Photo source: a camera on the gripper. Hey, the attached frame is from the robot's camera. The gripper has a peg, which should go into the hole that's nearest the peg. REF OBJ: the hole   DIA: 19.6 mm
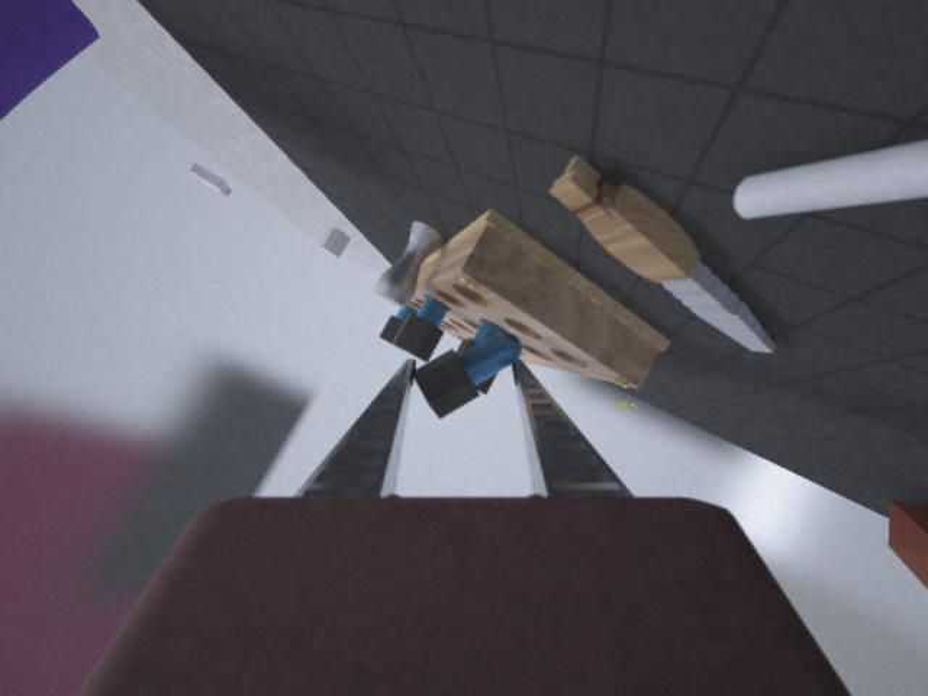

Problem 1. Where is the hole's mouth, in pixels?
(522, 328)

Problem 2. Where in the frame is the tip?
(519, 340)

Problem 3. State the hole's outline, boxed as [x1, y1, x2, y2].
[503, 318, 541, 339]

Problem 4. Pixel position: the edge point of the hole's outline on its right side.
(541, 338)

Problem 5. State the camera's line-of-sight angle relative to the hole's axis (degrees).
78 degrees

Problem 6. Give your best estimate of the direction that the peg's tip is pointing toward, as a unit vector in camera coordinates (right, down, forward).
[0.86, -0.50, 0.03]

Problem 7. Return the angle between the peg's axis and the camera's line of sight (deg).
80 degrees

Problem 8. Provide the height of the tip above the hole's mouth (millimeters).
5 mm

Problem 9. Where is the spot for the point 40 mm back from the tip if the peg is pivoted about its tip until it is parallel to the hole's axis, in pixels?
(477, 417)

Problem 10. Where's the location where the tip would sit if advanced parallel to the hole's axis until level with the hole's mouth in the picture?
(524, 330)

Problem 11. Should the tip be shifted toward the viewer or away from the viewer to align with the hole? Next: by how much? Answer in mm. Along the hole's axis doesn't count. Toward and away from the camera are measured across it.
Hard to tell from this view: somewhere between 11 mm toward and 3 mm away. I'd look again from closer, or from another side.

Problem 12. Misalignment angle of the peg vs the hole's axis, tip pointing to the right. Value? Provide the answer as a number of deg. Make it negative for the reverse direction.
31
